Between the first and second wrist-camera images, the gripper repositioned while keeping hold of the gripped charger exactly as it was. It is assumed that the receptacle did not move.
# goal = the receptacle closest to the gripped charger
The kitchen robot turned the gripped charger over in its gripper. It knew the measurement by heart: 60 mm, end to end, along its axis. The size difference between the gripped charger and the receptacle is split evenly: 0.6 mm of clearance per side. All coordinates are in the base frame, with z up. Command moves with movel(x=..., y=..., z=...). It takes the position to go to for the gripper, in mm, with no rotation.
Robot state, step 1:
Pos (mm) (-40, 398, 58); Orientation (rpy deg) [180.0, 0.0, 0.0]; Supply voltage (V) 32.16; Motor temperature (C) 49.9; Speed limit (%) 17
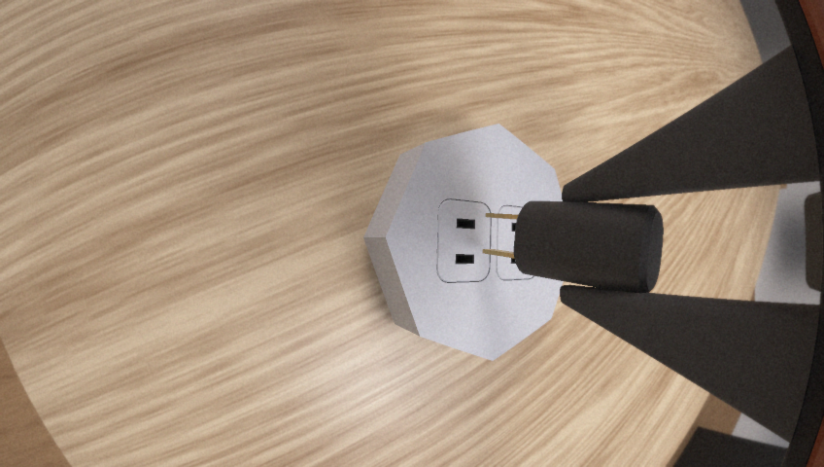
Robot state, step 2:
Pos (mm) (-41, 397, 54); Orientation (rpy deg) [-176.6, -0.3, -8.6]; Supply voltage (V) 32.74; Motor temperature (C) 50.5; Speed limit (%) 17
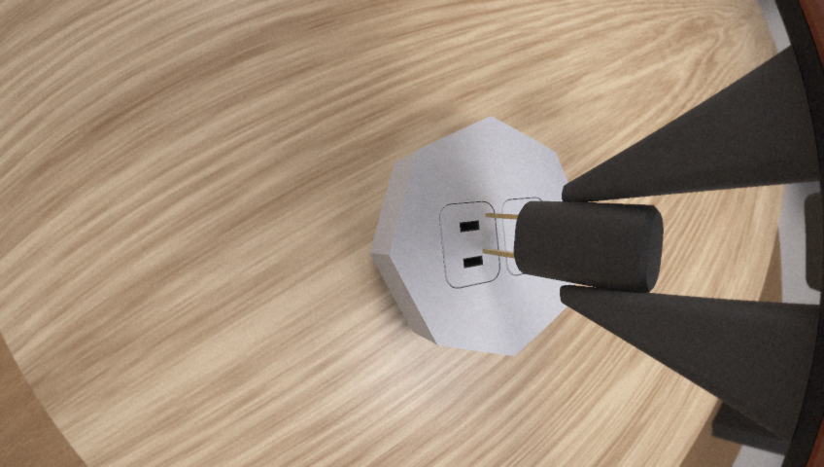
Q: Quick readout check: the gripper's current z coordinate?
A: 54

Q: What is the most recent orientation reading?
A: [-176.6, -0.3, -8.6]

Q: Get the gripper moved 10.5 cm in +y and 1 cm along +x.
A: movel(x=-31, y=502, z=54)

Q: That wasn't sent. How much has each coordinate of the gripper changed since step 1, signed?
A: (-1, -1, -4)
